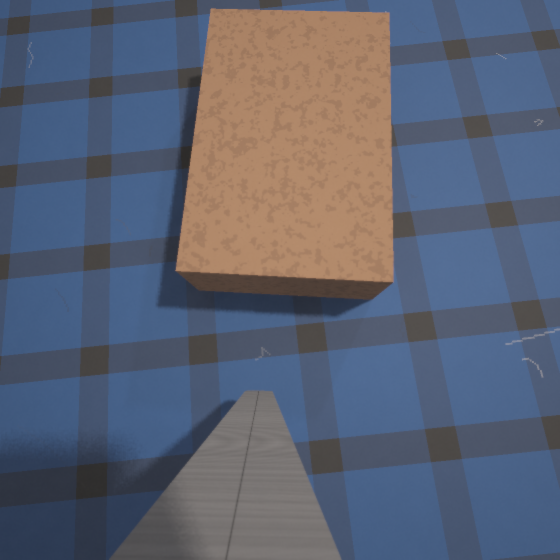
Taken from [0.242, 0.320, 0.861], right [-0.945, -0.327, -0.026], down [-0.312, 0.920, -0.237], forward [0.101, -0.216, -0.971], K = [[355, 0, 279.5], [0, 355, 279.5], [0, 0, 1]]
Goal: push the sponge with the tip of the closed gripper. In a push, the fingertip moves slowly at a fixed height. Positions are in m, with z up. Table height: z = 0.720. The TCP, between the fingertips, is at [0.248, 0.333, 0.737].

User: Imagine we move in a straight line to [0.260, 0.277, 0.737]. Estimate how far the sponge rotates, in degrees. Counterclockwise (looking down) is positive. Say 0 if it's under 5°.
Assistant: 0

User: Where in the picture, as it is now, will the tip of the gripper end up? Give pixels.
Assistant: [280, 236]

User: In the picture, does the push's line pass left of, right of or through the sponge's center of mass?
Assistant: Through it

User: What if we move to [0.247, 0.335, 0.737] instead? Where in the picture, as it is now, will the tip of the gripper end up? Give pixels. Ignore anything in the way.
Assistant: [261, 406]
